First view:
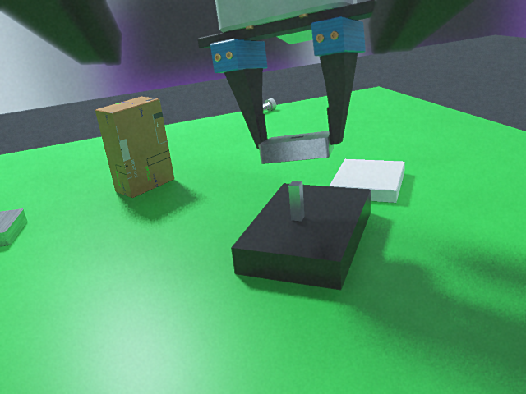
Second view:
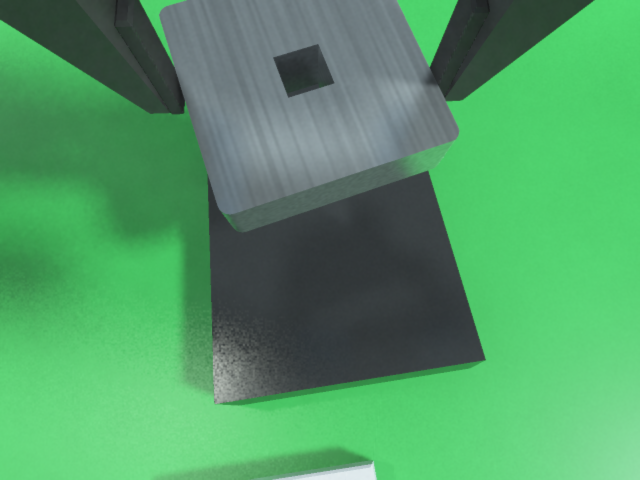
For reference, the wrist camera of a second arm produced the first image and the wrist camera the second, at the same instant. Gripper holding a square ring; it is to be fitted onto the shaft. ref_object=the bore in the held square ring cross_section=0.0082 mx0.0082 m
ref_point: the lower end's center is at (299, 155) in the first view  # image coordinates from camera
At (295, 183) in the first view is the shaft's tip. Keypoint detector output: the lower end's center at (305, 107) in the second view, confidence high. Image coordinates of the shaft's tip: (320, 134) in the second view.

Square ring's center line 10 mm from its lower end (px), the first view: (297, 139)
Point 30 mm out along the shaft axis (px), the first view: (292, 136)
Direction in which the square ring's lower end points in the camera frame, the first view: [0.13, 0.97, 0.22]
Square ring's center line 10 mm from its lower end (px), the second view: (303, 75)
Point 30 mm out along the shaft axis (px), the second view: (296, 24)
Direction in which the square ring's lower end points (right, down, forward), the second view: [-0.01, 0.25, 0.97]
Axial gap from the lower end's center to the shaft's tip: 16.1 mm
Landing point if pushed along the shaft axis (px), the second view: (317, 154)
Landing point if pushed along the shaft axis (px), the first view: (300, 179)
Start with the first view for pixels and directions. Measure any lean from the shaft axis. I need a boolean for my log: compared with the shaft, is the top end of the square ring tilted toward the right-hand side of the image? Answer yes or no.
no
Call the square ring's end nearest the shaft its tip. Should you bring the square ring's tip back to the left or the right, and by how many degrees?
The left, 2.8°
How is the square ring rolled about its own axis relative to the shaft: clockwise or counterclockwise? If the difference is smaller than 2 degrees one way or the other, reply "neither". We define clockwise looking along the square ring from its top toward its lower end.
Counterclockwise
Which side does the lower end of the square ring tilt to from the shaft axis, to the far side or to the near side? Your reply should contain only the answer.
Near side
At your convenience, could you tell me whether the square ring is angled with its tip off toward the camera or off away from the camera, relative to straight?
Toward
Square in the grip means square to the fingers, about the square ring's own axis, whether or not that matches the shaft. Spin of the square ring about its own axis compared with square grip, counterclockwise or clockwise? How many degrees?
Counterclockwise, 16.7 degrees
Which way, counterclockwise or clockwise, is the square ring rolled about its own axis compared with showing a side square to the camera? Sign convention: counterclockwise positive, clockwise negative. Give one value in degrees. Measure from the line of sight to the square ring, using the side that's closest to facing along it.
-8.4
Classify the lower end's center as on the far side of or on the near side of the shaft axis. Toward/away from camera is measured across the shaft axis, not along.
Far side
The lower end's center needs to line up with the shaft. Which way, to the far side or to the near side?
Near side
